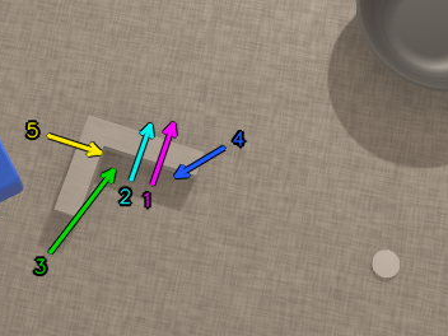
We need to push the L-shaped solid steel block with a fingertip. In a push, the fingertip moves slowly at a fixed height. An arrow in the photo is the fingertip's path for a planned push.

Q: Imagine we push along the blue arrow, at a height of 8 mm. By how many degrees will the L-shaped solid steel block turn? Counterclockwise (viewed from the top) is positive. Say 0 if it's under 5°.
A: -15
